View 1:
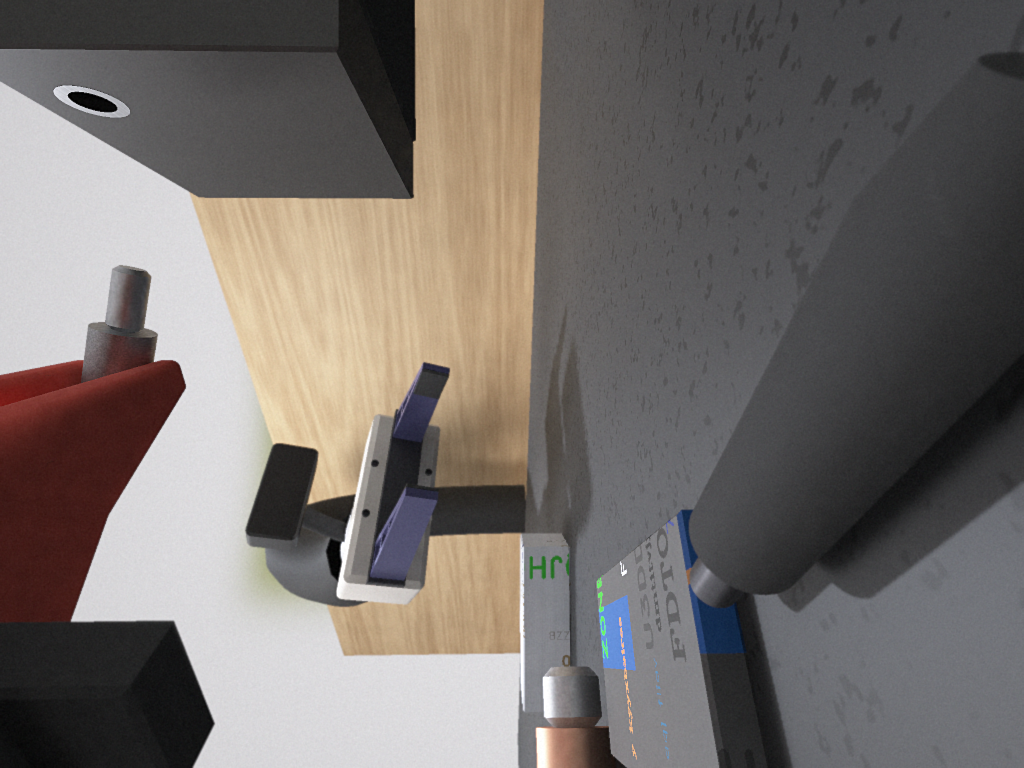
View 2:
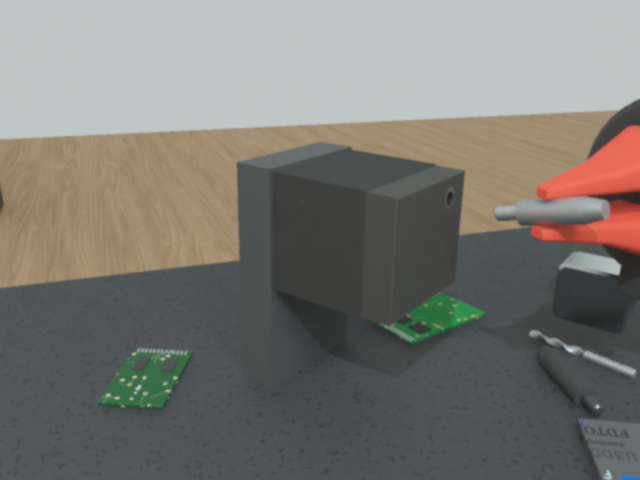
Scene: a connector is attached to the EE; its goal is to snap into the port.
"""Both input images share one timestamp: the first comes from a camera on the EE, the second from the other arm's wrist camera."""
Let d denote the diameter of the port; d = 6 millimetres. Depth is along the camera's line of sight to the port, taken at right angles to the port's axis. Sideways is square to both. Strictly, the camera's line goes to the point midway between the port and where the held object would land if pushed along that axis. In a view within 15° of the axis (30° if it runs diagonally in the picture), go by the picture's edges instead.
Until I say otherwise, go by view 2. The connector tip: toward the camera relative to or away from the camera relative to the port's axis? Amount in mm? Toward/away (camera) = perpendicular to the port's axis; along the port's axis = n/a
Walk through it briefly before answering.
View 2: tip at (496,213), port at (449,198)
View 1: tip at (132,268), port at (93,102)
Let g be the gap along the axis, d the offset away from view 2's camera, and s the offset downward in view 2
s ≈ 2.3 mm
In view 2 it looks 18.7 mm out along the axis: 0.91 g + 0.41 d = 18.7
In view 1 it looks 24.6 mm out along the axis: 0.92 g - 0.36 d - 0.14 s = 24.6
Solving: g = 24.0 mm, d = -7.8 mm
Answer: toward, 7.8 mm

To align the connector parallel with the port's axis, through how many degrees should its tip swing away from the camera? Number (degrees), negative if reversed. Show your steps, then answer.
If it were straight, the connector would be seen about 70° from end-on
It's seen about 57° from end-on
Its back end leans 70 - 57 = 13° toward the camera, so its tip points away from the camera
Answer: -13

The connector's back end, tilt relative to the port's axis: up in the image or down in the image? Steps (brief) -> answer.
Tip at (496,213)
30 mm back along its center line: (571,211)
If it were straight, that would be at (576,230)
The difference has a component of 17.7 px up in the image
At about 2.86 px/mm, that's 17.7 / 2.86 = 6.2 mm
Its back end leans asin(6.2 / 30) = 12° that way, so its tip points down in the image
Answer: up
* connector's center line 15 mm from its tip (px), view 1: (121,351)
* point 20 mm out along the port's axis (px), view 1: (95,231)
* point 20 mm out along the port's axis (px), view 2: (495,207)
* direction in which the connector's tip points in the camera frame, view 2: [-0.66, 0.00, 0.75]
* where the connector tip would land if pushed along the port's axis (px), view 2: (440,202)
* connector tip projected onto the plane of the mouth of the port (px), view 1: (130,127)

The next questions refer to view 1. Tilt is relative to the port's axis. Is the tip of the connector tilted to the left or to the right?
The tip is tilted to the right.

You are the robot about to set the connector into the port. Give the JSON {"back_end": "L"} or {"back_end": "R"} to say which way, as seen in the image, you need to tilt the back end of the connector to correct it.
{"back_end": "R"}
